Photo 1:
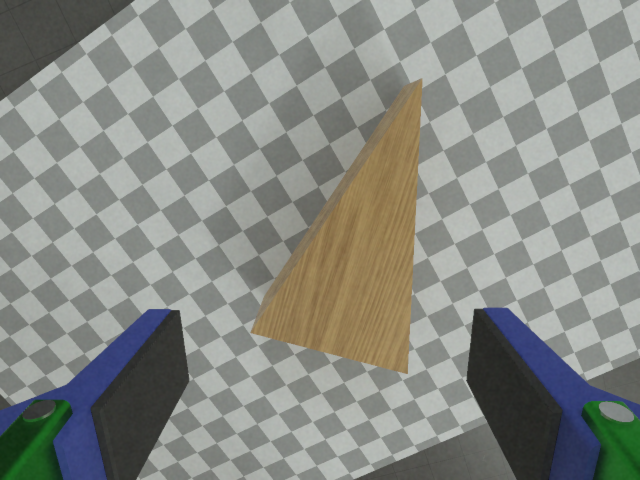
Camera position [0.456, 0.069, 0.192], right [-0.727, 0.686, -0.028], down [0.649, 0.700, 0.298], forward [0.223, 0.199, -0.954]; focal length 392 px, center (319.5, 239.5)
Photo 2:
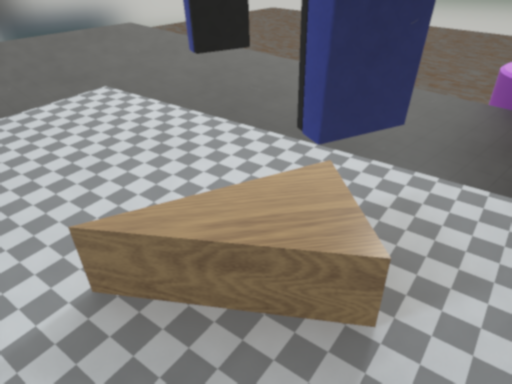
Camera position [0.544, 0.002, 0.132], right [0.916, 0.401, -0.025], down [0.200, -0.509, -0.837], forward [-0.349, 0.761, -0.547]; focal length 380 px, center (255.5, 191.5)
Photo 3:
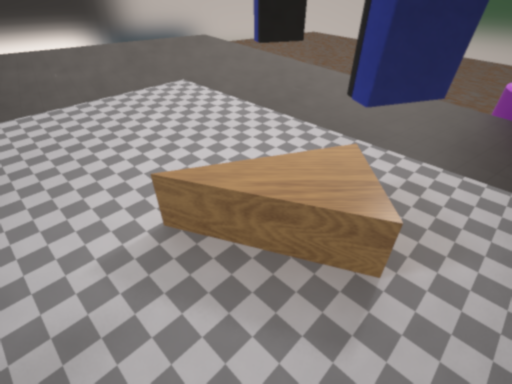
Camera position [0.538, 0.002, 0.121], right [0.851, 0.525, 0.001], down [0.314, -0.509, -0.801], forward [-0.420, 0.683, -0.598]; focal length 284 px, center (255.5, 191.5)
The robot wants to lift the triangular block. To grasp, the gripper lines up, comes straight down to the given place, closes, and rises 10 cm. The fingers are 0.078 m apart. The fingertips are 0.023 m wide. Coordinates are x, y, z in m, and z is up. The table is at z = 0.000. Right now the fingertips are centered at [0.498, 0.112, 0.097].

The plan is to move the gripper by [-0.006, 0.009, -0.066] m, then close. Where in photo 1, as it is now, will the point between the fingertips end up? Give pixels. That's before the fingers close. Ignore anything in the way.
[352, 266]

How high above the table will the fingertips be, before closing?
0.031 m

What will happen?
It's held firmly, and lifts cleanly.
